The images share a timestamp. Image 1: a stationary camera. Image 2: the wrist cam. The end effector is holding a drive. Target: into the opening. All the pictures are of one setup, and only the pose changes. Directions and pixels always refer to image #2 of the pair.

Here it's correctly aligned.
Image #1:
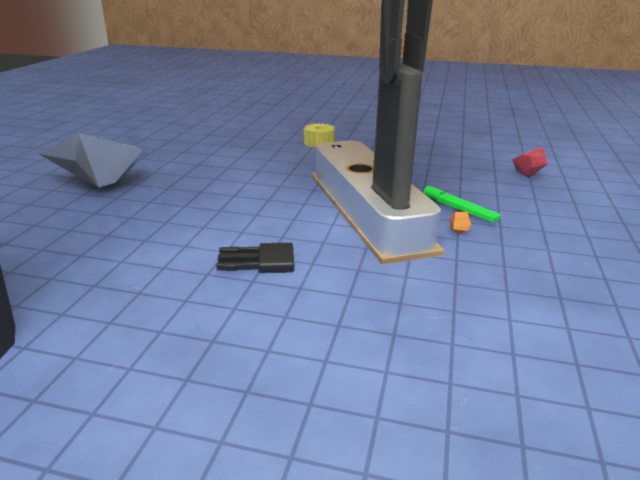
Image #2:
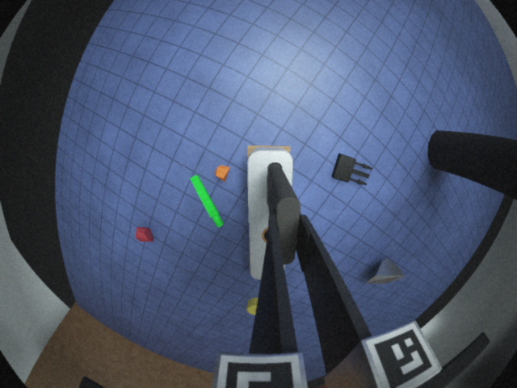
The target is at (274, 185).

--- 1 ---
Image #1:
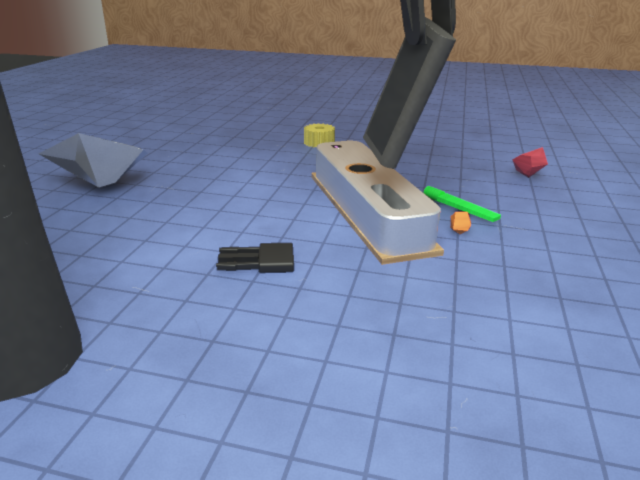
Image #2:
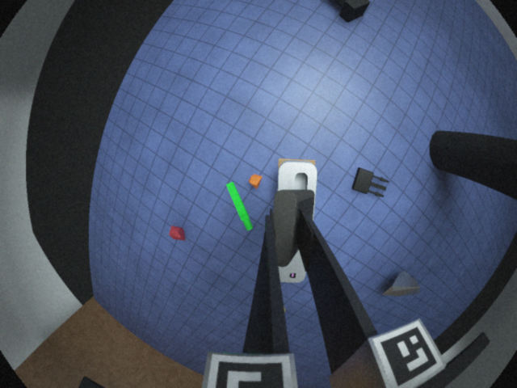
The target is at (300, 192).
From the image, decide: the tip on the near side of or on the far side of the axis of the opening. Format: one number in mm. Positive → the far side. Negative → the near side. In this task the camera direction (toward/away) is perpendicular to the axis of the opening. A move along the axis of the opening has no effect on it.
12.9
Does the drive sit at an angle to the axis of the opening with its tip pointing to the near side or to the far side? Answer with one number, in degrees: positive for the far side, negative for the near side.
16
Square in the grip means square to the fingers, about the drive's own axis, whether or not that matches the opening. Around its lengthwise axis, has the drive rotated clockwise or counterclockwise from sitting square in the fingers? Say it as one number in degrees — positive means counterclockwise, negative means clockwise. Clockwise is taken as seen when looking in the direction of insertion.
-4
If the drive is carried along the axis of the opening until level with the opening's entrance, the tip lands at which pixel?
(304, 203)
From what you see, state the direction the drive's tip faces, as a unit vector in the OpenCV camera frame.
[0.40, -0.03, 0.92]

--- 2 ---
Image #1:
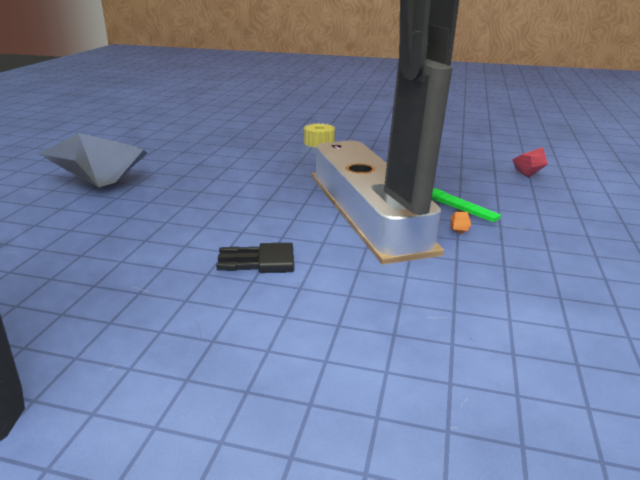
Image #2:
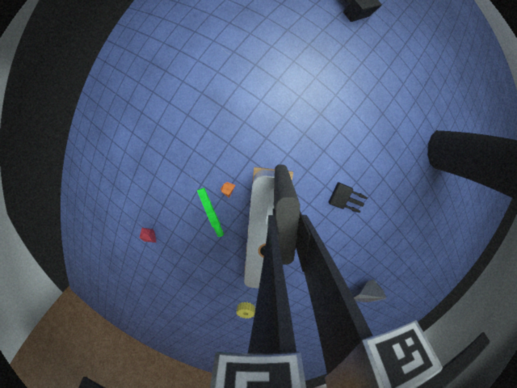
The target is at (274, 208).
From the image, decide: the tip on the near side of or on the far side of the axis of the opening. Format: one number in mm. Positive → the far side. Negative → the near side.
-25.8
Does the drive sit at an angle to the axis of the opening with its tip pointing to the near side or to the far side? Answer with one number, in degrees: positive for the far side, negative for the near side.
1
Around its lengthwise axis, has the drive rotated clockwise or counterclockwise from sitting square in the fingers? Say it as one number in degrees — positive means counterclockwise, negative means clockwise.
0
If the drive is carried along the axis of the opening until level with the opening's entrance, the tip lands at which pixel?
(279, 184)
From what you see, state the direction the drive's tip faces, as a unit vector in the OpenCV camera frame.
[0.07, -0.34, 0.94]

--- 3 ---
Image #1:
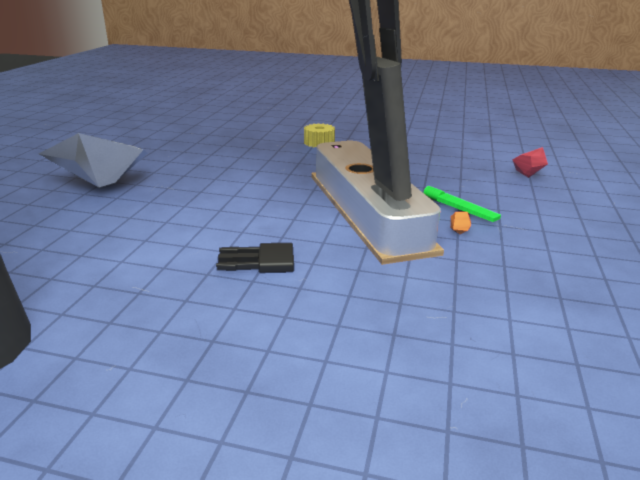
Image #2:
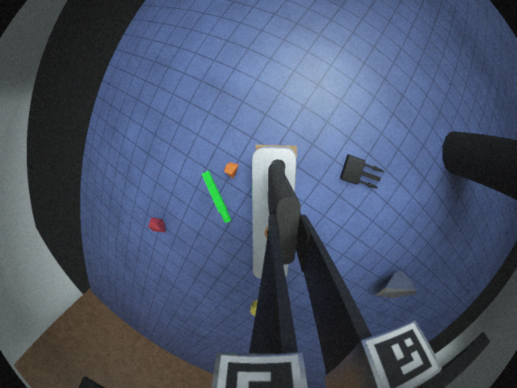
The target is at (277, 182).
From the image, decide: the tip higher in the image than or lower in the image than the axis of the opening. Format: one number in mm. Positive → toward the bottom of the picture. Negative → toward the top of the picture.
2.3
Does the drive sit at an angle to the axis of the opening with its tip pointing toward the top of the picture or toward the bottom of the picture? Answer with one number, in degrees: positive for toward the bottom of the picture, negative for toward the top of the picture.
-3
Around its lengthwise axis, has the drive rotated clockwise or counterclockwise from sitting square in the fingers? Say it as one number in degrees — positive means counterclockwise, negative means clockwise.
0
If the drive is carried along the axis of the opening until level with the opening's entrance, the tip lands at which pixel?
(274, 184)
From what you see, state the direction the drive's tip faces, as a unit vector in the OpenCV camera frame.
[0.00, -0.35, 0.94]

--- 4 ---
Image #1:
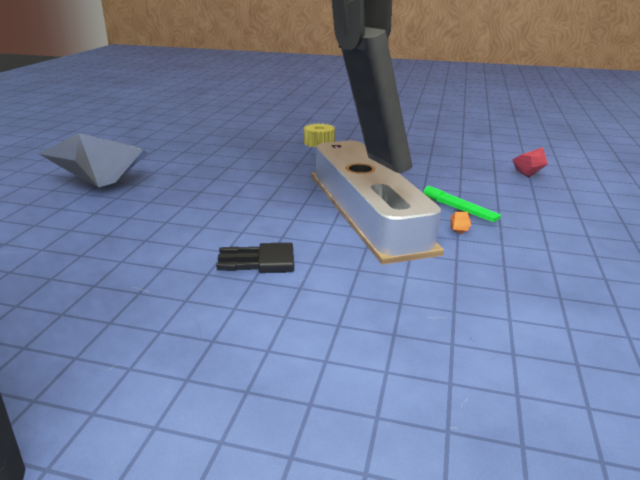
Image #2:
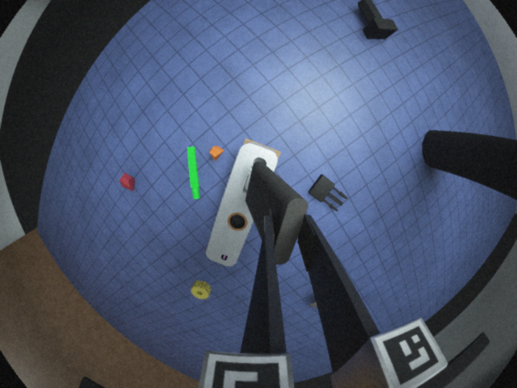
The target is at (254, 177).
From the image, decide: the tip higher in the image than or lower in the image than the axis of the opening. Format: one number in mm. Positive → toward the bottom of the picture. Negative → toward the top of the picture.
0.7
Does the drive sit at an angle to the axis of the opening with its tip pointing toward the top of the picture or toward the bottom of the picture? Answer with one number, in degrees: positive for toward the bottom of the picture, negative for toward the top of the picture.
-6
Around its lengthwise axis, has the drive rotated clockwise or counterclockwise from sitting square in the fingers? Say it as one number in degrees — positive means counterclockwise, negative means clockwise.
-13
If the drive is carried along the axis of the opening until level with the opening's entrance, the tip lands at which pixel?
(256, 178)
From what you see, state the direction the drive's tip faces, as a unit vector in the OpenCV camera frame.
[-0.23, -0.37, 0.90]

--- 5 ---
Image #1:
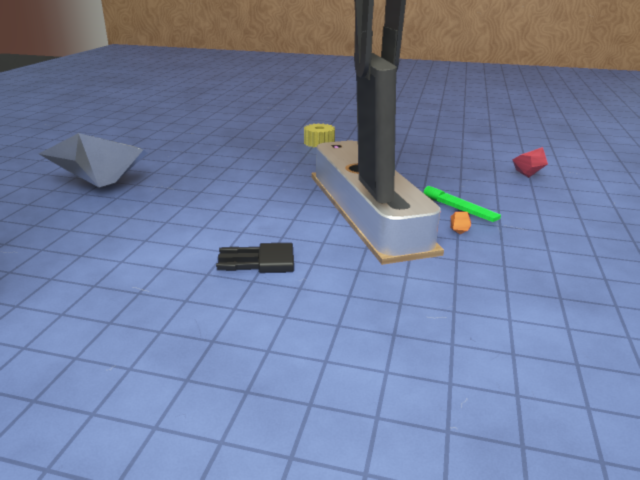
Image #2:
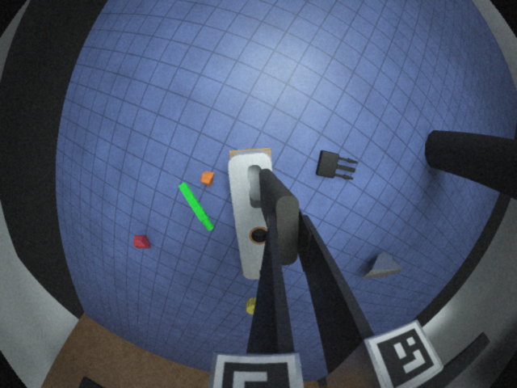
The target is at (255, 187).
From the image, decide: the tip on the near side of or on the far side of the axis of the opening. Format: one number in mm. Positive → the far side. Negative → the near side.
2.3
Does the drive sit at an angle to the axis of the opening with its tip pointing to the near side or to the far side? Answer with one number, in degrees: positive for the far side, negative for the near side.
3
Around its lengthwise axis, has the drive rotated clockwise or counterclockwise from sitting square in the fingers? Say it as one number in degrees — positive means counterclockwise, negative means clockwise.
4
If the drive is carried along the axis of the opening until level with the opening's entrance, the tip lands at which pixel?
(265, 188)
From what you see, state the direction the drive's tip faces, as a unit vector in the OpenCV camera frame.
[-0.10, -0.29, 0.95]
